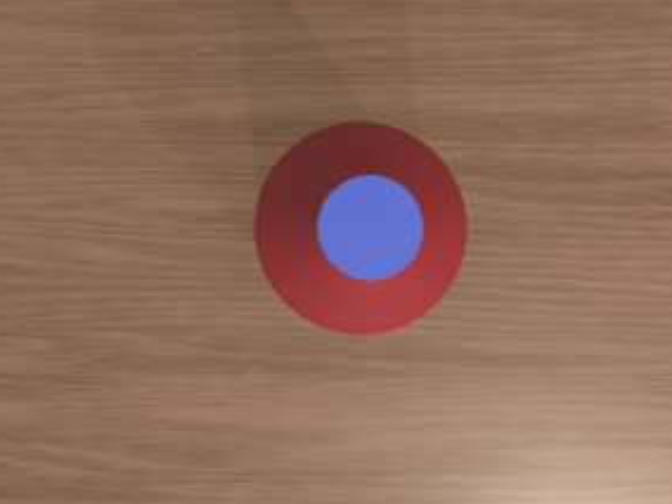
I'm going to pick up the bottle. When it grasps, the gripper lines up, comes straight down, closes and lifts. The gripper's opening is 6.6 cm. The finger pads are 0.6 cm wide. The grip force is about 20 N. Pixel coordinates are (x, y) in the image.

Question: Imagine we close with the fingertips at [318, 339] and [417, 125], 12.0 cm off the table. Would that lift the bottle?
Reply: Yes
